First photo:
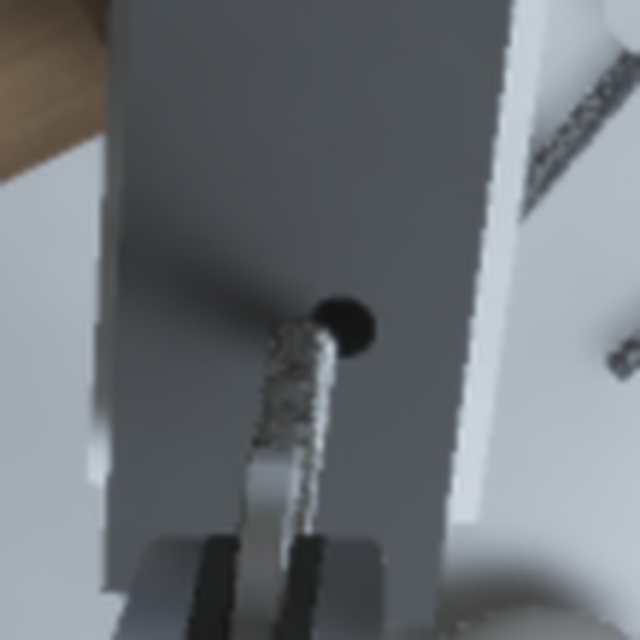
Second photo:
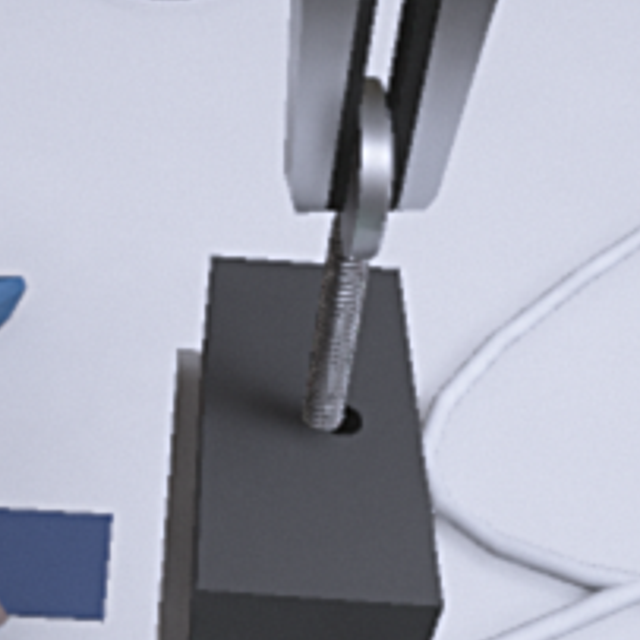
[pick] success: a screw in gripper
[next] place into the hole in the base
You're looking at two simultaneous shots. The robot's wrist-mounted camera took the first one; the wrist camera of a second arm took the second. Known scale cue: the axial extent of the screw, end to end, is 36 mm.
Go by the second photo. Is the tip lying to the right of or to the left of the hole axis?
Left
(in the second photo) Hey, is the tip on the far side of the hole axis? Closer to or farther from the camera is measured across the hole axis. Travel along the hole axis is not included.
No
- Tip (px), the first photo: [302, 347]
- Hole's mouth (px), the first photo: [341, 327]
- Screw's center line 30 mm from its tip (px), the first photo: [261, 608]
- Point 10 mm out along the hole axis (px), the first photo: [332, 409]
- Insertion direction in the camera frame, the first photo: [0.00, -0.57, 0.82]
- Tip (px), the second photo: [321, 417]
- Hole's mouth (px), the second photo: [341, 419]
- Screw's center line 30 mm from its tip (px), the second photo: [363, 166]
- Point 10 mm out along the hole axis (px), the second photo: [356, 348]
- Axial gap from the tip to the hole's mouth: 1.2 mm
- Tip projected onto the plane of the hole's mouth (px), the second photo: [319, 425]
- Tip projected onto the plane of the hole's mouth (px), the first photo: [303, 338]
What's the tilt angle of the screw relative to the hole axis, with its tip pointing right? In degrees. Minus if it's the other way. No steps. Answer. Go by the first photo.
+1
